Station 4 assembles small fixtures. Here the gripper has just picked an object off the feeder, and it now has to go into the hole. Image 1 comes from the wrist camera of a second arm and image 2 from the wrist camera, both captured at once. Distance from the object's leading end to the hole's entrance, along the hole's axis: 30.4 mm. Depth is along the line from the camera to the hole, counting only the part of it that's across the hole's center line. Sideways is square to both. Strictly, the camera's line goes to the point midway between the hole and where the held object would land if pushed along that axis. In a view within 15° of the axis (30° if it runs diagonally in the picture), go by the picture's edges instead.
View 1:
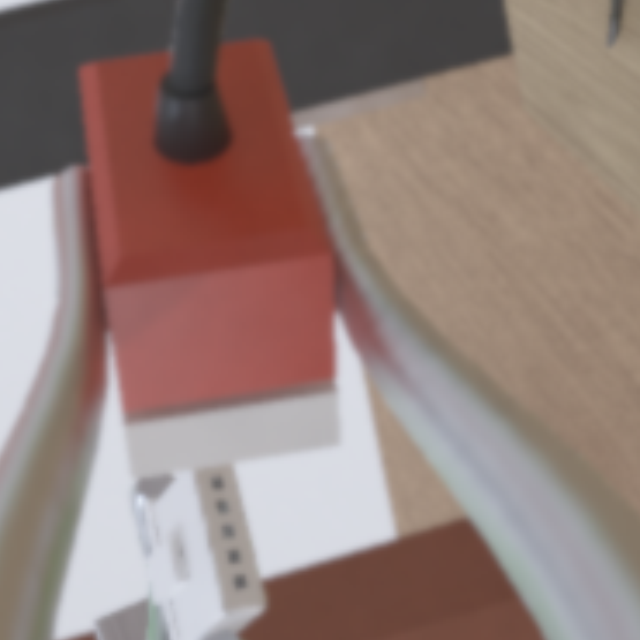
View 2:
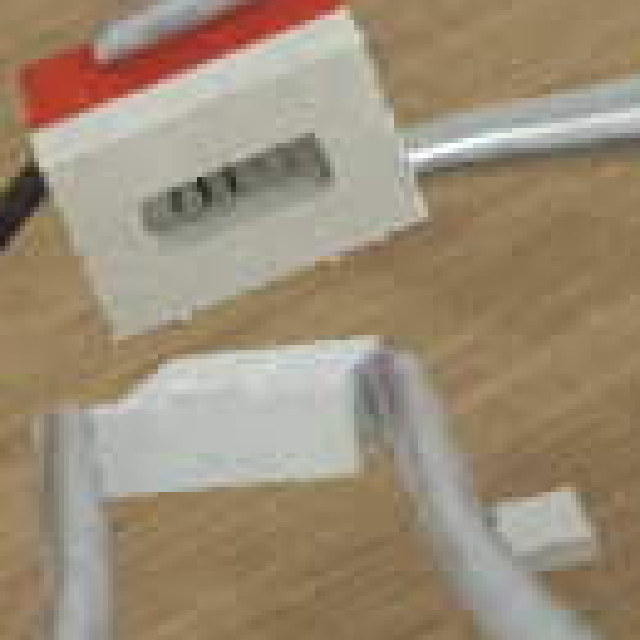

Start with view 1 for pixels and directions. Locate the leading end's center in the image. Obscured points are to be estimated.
(228, 531)
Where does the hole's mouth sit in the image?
(213, 338)
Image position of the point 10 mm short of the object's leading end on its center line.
(196, 563)
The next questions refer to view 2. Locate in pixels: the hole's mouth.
(238, 194)
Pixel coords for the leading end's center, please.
(279, 381)
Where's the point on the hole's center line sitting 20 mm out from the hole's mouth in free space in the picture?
(282, 304)
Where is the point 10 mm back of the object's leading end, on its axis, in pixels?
(240, 421)
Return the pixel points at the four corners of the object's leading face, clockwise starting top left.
(168, 358), (380, 334), (393, 406), (180, 428)
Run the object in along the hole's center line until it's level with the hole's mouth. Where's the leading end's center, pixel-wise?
(211, 202)
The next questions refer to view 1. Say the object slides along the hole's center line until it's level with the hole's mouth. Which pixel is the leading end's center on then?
(206, 321)
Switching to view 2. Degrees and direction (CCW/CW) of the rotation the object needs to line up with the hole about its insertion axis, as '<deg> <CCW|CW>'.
8 CCW
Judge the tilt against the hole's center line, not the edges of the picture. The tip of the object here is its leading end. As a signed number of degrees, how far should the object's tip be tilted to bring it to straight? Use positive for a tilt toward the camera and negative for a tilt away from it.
+22°
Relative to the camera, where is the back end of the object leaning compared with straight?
Toward the camera
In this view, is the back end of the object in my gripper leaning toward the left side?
Yes
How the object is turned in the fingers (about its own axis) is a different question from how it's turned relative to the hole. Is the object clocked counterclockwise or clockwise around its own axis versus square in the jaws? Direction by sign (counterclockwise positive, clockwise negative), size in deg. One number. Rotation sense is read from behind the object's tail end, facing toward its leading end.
+1
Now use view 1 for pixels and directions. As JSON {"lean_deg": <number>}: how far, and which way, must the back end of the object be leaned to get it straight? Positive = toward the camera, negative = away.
{"lean_deg": 19}
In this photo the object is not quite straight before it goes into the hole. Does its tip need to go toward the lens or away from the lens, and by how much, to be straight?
Away from the lens, 19°
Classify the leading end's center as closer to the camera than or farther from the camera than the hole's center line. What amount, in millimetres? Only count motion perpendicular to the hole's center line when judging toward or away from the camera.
2.3 mm farther
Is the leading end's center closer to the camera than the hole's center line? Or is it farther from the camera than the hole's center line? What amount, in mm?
2.3 mm farther
